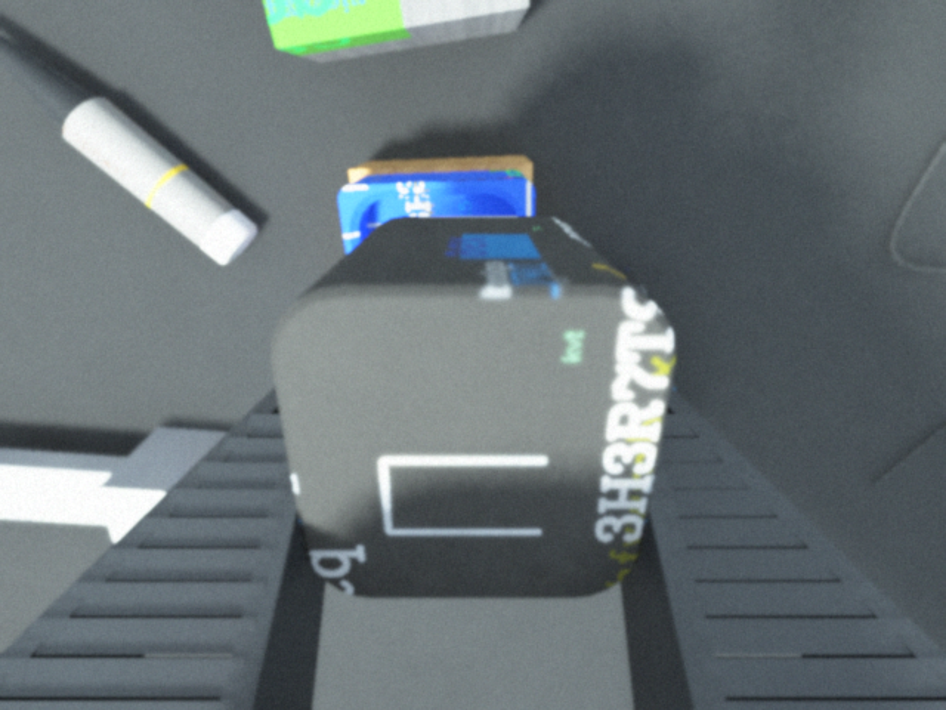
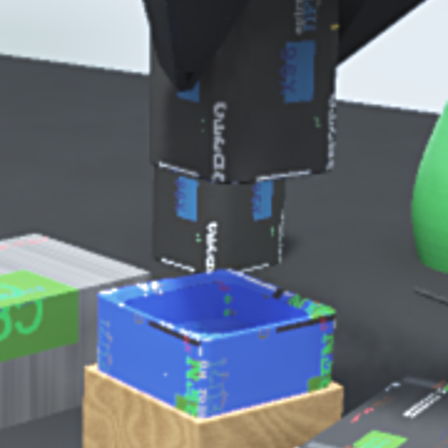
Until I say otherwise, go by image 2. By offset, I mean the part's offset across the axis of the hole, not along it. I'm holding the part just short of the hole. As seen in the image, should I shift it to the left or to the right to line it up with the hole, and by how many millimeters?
To the left, 5 mm
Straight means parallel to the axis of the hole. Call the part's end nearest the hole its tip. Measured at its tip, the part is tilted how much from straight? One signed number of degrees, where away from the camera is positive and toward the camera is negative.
-2°
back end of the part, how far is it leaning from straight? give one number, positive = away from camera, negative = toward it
+2°
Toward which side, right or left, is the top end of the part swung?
left
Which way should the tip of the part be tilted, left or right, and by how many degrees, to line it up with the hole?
Left, 2 degrees
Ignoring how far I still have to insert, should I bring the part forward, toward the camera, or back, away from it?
I should bring it forward.
